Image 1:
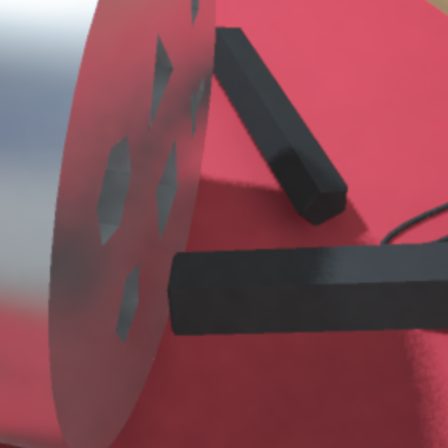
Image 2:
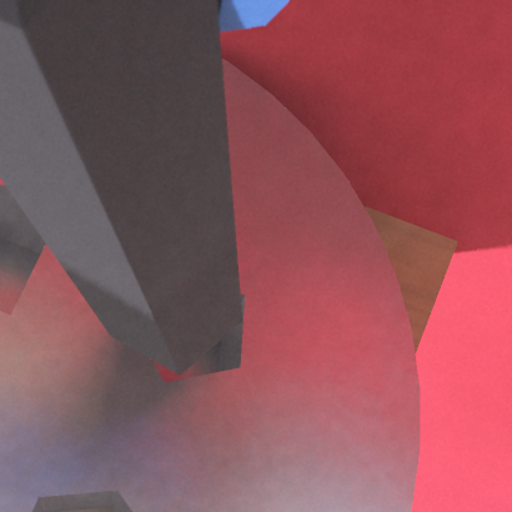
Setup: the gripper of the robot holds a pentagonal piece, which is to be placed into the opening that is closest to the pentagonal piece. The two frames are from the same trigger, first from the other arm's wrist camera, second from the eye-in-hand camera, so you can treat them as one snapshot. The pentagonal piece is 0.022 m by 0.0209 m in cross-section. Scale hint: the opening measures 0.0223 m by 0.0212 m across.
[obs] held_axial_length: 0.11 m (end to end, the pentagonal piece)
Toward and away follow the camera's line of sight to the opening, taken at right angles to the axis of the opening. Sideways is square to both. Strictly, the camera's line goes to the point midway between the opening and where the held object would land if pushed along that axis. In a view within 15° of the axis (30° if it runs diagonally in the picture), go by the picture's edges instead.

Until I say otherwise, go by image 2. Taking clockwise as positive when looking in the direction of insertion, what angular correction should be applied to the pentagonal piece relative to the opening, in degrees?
28°
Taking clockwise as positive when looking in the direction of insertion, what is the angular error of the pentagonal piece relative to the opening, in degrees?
-28°
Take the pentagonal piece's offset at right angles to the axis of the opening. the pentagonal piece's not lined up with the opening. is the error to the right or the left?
to the left
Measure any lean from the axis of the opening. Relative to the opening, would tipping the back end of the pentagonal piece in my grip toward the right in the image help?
Yes
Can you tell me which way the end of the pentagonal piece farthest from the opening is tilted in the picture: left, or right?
Left
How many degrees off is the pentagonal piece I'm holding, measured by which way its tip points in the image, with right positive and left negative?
9°
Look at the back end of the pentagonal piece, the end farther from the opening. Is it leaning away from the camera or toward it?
Toward it
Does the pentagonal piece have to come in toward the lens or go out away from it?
out
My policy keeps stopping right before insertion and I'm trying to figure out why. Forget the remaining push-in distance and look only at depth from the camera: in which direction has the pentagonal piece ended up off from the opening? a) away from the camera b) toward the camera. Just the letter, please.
b
